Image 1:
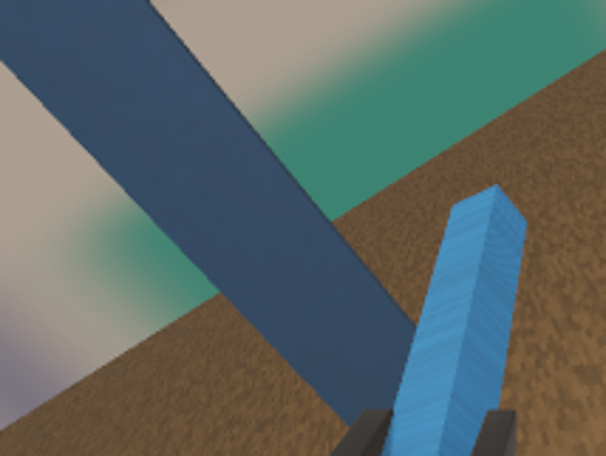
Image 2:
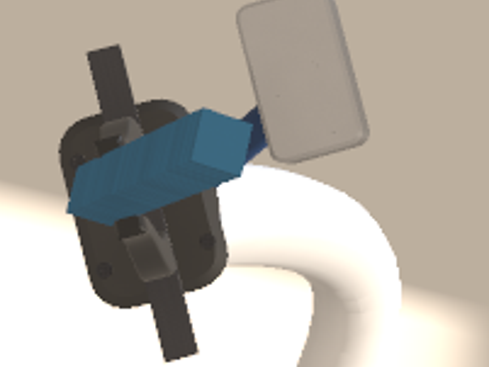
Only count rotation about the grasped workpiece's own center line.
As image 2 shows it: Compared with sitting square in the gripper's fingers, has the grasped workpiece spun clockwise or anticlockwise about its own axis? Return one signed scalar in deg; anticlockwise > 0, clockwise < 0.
-29
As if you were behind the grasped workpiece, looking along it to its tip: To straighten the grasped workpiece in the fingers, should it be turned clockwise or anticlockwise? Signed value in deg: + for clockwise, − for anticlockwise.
29
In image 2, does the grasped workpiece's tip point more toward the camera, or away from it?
toward
